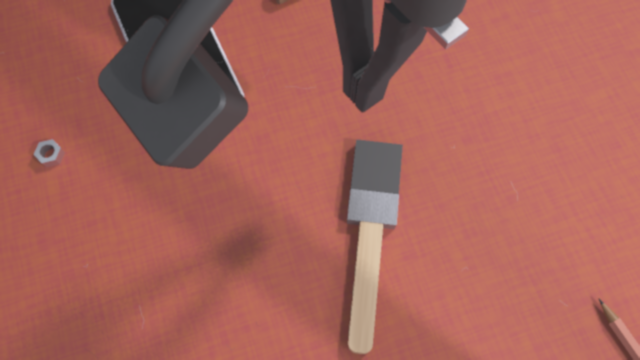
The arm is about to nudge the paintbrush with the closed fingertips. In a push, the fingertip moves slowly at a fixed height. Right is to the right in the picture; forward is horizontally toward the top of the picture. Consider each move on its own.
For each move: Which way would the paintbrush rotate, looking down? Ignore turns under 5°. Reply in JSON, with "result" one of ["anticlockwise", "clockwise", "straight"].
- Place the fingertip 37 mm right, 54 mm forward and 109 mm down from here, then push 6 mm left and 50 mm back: {"result": "straight"}
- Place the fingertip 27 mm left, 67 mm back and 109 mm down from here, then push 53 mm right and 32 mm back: {"result": "anticlockwise"}
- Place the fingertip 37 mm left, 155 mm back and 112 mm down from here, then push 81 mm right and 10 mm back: {"result": "anticlockwise"}
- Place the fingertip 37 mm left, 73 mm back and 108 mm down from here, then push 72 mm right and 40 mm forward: {"result": "clockwise"}
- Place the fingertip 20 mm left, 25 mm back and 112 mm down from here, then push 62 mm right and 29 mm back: {"result": "clockwise"}
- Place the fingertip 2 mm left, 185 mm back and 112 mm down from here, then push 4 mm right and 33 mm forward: {"result": "straight"}
